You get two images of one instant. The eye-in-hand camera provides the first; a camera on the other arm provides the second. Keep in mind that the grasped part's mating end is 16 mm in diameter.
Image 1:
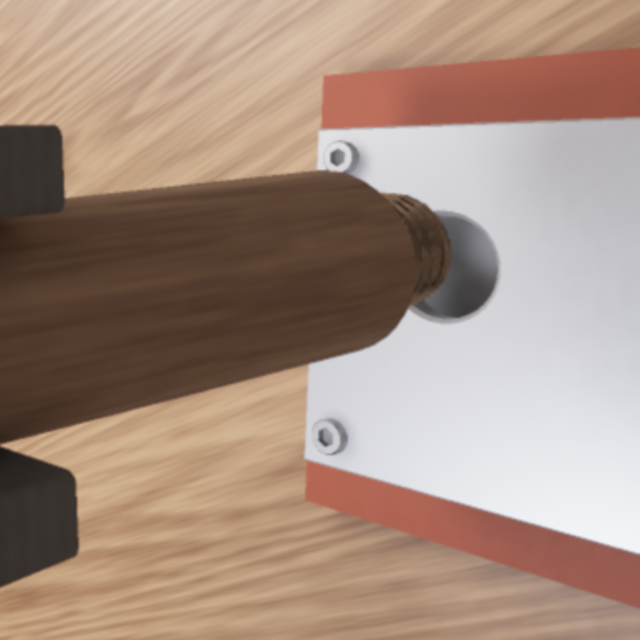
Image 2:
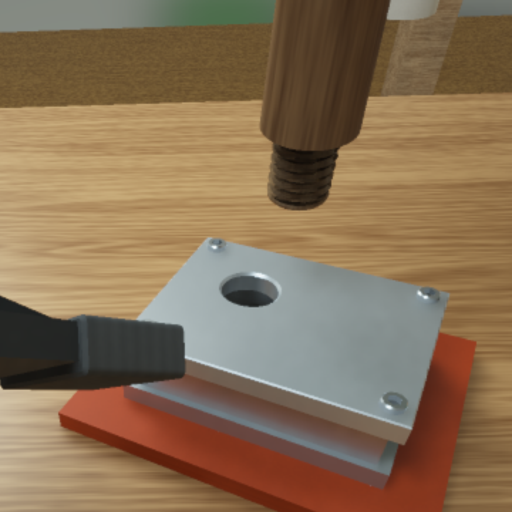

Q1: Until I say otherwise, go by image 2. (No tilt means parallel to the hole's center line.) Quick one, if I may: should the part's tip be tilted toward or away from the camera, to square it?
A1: Toward

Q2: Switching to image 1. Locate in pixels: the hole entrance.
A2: (441,266)

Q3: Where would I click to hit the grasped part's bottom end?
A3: (395,248)

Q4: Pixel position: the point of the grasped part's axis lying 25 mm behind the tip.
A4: (291,267)

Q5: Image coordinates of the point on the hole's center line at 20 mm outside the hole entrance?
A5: (375,264)

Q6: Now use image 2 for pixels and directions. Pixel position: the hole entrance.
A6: (250,289)

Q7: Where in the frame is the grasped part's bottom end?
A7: (297,194)

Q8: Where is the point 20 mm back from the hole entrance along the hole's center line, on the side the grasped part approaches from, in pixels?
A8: (258,225)

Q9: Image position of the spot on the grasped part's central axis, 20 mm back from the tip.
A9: (311,114)

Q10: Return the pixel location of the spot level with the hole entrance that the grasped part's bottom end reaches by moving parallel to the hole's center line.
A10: (279,290)

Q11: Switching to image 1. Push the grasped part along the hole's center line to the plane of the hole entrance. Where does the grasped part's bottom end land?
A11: (493,253)
